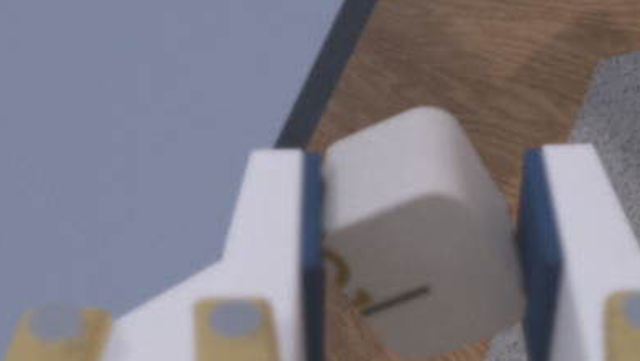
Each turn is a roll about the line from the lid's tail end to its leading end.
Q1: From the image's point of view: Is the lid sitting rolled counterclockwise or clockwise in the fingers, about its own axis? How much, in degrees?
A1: 27° counterclockwise
